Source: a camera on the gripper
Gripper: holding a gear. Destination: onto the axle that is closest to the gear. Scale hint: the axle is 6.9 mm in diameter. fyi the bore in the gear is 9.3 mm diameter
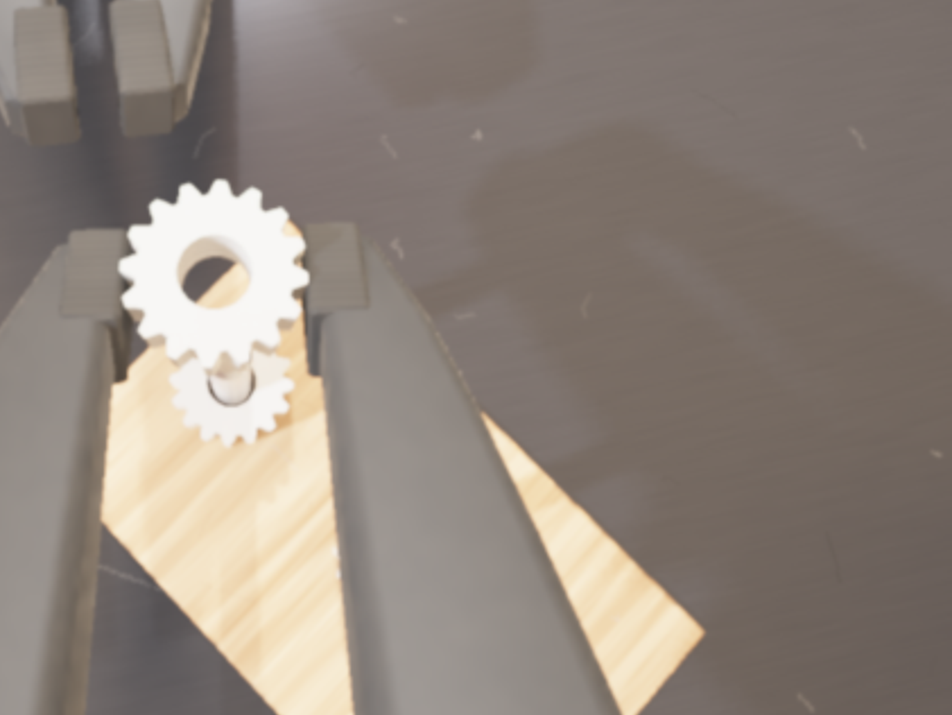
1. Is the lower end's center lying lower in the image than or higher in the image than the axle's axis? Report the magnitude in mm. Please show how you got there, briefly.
Lower end at (215, 290), axle at (227, 354)
Gap along the axis ≈ 12.0 mm
Pushed straight on, it lands at (218, 303)
Its miss has a component of 51.1 px up in the image
Scale that way ≈ 7.03 px/mm
Offset = 51.1 / 7.03 = 7.3 mm
So: higher, 7.3 mm
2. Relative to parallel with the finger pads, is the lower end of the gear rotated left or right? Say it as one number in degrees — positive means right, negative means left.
-1
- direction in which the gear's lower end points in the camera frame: [-0.03, 0.26, 0.97]
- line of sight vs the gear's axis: 9 degrees
